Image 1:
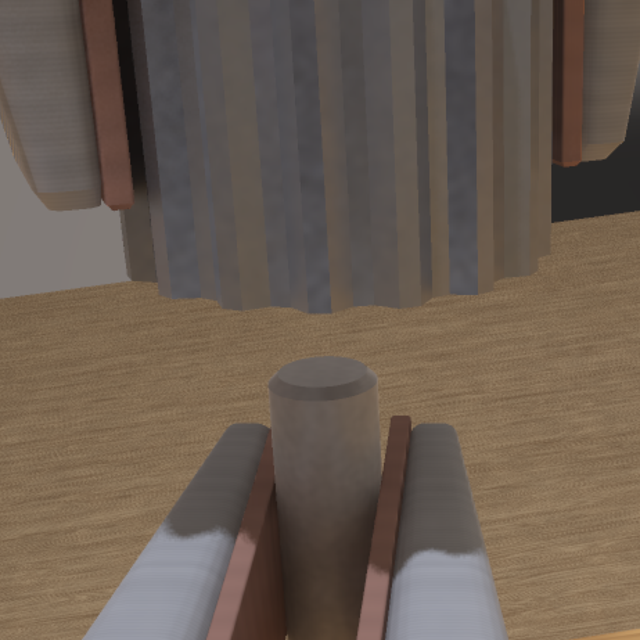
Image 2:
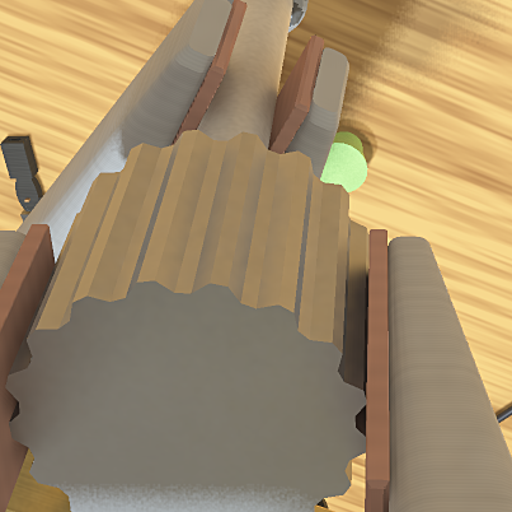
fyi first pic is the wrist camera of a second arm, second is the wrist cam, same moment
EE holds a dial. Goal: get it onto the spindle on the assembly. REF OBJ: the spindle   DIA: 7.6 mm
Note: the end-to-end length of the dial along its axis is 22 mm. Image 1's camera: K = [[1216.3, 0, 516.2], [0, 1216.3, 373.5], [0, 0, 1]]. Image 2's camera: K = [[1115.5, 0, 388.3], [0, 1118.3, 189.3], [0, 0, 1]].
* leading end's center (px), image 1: (342, 249)
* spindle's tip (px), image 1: (322, 371)
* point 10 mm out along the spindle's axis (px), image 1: (314, 230)
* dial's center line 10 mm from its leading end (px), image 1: (333, 94)
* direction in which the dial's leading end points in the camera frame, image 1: [0.00, 0.94, 0.35]
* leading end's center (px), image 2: (223, 260)
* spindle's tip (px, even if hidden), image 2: (222, 183)
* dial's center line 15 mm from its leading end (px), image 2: (200, 369)
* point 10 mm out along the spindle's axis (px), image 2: (208, 241)
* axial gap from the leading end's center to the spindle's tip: 9.2 mm
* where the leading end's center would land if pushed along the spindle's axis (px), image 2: (234, 205)
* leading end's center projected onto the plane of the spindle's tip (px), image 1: (348, 380)
